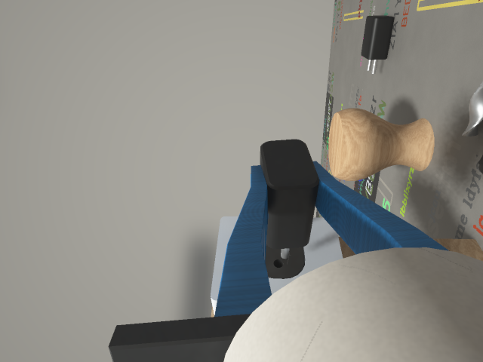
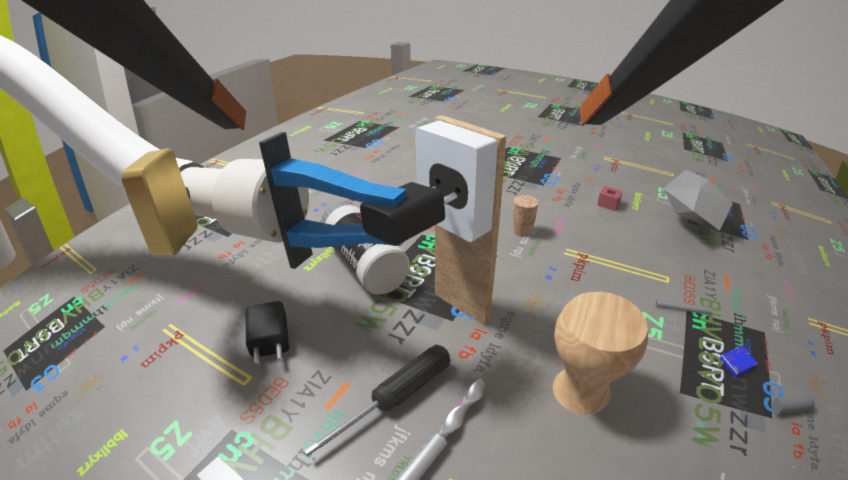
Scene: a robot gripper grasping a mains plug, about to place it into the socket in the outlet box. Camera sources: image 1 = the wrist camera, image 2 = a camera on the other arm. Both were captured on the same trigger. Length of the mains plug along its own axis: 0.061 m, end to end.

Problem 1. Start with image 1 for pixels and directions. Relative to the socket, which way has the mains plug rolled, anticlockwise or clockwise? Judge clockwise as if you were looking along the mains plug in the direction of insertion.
Anticlockwise
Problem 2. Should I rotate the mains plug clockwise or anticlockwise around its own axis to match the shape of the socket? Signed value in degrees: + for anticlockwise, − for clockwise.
-6.9
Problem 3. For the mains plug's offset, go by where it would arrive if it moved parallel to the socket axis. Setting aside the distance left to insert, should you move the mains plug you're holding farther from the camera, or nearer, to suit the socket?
Nearer
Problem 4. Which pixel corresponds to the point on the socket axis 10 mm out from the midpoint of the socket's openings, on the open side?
[278, 238]
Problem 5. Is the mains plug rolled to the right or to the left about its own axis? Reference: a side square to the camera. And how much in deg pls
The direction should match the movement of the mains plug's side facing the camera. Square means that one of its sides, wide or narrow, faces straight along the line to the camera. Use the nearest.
12.8 deg right
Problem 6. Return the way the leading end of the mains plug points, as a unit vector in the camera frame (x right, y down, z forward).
[0.04, 0.75, 0.66]
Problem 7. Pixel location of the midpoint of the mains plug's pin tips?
[281, 242]
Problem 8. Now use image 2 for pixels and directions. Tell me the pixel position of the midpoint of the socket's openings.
[447, 186]
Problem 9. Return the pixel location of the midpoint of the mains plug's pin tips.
[445, 192]
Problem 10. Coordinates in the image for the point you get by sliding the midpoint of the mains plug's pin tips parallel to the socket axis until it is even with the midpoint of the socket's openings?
[449, 190]
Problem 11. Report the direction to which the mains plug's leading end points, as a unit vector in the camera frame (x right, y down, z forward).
[0.72, -0.39, 0.57]
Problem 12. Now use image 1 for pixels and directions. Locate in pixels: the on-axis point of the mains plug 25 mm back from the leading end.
[284, 213]
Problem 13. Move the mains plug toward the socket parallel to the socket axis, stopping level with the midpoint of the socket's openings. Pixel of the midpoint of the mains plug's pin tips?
[281, 246]
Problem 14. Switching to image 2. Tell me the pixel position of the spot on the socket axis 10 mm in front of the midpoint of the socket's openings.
[437, 191]
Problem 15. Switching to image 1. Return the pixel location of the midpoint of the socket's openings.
[277, 249]
